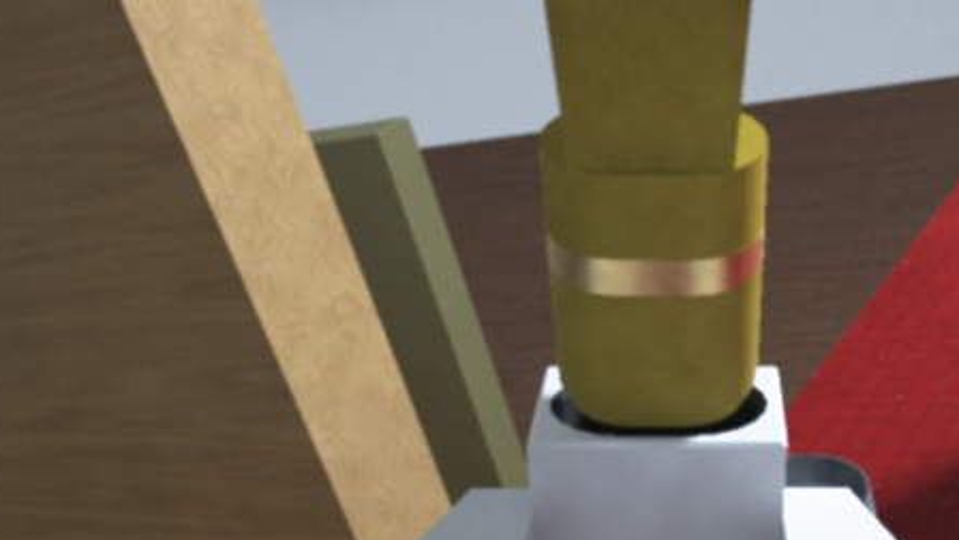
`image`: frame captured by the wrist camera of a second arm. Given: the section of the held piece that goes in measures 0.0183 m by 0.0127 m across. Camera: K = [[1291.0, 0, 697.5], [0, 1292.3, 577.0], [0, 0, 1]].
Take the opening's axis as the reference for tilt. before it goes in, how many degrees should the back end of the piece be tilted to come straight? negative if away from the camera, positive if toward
-12°
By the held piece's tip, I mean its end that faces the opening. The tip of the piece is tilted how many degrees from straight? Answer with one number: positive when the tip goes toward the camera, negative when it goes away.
-12°
